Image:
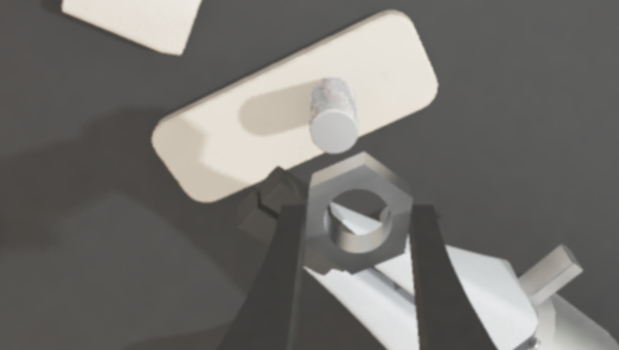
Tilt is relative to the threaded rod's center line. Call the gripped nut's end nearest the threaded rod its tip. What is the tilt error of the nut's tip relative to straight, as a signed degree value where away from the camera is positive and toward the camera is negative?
+15°

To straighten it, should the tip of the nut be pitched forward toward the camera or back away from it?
The tip should be pitched forward toward the camera.

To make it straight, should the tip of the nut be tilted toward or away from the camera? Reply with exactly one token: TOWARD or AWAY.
TOWARD

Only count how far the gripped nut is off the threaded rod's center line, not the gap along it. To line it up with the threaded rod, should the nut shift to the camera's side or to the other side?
the camera's side

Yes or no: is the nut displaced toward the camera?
No

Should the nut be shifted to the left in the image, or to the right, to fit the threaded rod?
It should be shifted to the left.
